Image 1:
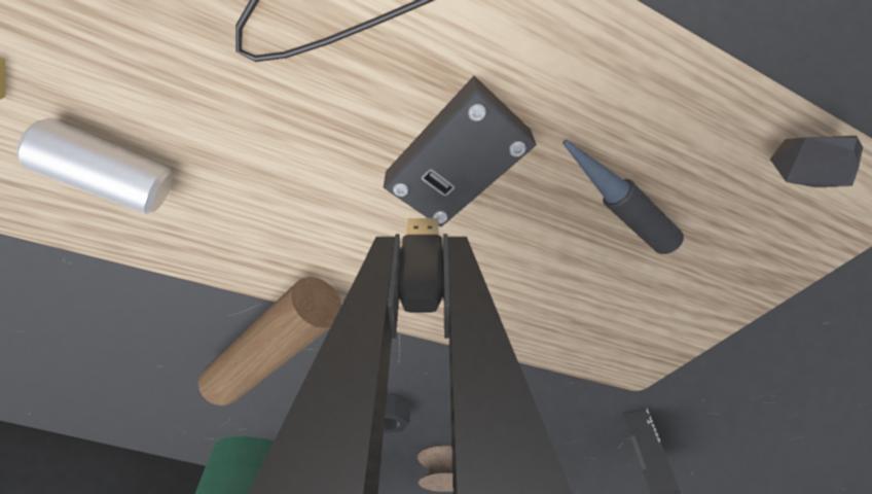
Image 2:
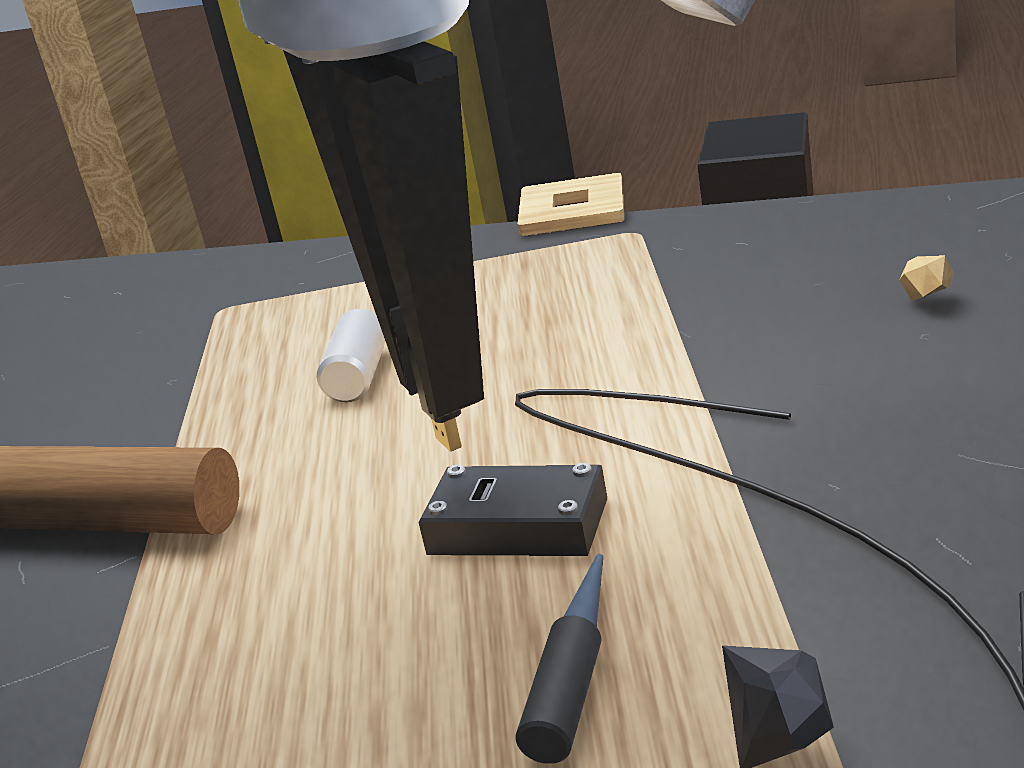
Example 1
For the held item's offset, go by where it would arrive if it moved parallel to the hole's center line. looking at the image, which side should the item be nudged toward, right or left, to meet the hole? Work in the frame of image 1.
right
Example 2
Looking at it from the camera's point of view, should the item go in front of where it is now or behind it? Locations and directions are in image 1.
front
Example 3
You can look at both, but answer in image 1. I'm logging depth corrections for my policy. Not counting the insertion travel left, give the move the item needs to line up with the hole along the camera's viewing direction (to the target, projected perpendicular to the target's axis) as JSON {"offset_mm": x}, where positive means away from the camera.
{"offset_mm": -6.2}
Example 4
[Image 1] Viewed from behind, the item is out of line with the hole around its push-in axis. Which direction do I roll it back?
Clockwise
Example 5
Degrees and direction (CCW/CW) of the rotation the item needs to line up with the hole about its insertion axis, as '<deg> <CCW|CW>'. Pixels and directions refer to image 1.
41 CW
